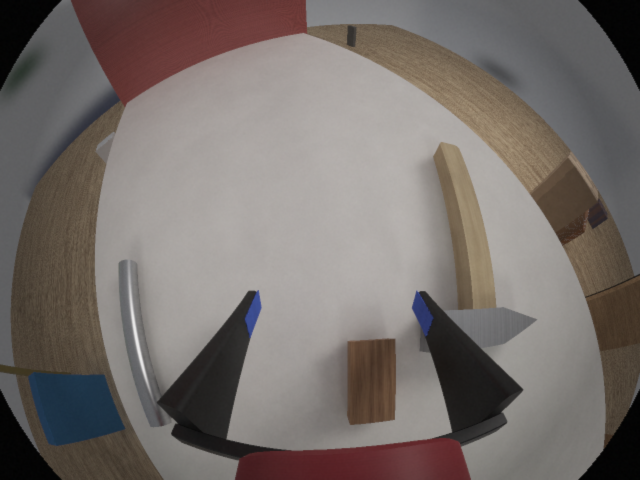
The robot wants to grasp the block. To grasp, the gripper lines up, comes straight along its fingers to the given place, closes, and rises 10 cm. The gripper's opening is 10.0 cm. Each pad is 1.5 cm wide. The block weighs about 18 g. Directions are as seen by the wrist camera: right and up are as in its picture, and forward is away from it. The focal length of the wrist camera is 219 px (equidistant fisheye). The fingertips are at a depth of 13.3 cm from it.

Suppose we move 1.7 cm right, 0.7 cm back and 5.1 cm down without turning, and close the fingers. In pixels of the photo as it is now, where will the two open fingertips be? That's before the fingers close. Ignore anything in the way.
[288, 373] and [430, 366]

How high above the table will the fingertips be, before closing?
0.9 cm

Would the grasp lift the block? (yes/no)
yes
